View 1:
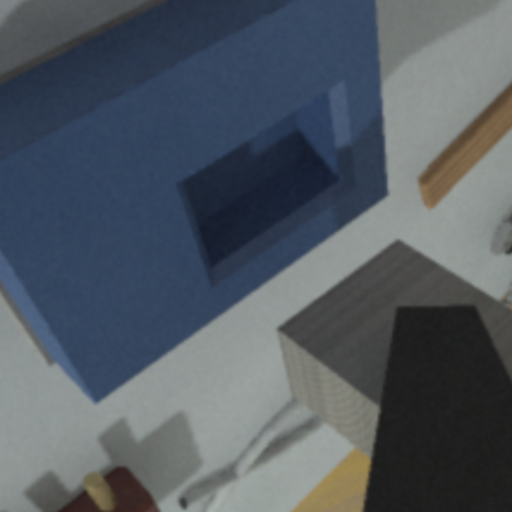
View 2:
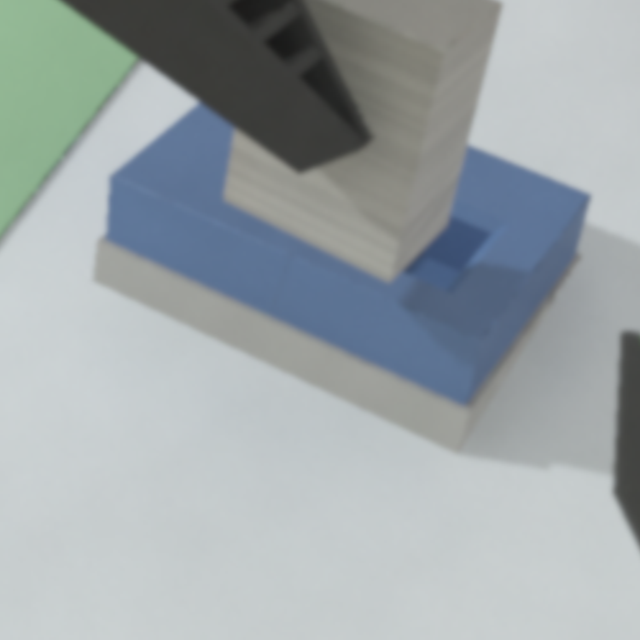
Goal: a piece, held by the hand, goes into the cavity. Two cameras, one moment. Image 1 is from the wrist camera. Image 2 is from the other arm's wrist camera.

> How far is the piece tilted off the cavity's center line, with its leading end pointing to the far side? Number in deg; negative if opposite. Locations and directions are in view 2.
-1

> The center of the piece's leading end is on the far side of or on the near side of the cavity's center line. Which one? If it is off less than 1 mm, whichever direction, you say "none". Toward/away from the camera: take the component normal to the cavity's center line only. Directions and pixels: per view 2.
near side

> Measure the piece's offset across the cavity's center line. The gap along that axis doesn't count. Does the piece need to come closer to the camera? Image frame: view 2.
No.

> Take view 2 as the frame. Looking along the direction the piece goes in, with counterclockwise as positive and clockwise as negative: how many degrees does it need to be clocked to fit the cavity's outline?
2°

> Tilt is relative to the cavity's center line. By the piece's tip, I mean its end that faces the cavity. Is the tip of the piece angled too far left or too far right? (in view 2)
Too far left
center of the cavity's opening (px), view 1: [276, 186]
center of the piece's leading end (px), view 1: [343, 316]
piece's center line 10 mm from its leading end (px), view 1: [382, 344]
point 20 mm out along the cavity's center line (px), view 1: [358, 243]
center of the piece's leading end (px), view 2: [335, 214]
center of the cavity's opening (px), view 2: [390, 217]
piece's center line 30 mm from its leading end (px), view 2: [369, 47]
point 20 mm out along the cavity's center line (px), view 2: [408, 118]
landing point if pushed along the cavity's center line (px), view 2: [323, 284]
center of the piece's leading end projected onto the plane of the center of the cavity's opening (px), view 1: [293, 278]
